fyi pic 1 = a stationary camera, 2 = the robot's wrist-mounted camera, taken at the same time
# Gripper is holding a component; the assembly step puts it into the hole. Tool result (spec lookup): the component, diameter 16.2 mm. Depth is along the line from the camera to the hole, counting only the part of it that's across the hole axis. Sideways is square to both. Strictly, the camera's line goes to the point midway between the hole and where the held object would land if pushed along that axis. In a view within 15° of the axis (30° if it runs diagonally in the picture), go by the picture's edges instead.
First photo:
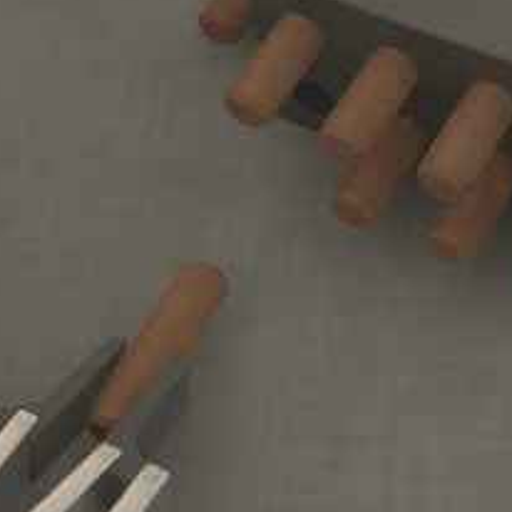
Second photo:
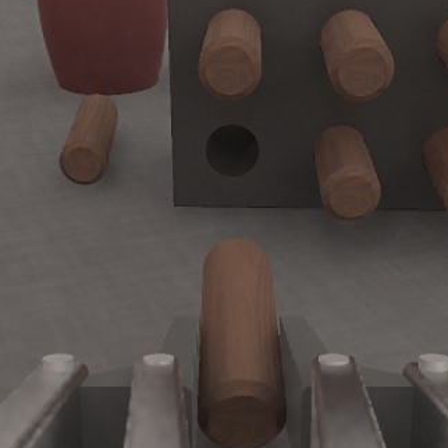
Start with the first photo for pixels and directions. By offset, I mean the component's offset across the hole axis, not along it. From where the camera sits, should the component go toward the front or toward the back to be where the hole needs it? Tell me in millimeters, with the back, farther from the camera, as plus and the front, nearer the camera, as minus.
-2.1 mm
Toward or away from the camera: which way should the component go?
Toward the camera
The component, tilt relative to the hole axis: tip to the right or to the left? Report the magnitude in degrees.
Left, 2°
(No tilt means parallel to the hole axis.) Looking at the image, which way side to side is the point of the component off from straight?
Left
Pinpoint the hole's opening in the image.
(314, 98)
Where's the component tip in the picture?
(208, 273)
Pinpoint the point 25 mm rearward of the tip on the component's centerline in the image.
(166, 339)
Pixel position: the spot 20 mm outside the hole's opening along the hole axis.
(282, 143)
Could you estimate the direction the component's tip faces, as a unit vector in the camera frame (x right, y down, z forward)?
[0.40, -0.67, 0.62]
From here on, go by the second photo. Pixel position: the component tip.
(236, 265)
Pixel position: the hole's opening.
(232, 151)
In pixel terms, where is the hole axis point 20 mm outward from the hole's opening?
(230, 174)
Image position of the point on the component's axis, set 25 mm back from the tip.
(238, 321)
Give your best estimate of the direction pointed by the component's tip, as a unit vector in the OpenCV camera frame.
[0.00, -0.53, 0.85]
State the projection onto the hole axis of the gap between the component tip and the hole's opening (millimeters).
70.1 mm
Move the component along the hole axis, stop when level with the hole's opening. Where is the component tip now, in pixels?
(241, 162)
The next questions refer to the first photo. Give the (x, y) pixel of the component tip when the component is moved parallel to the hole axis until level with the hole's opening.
(322, 108)
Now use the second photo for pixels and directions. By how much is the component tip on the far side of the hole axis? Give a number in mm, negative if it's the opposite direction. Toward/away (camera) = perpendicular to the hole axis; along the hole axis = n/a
3.7
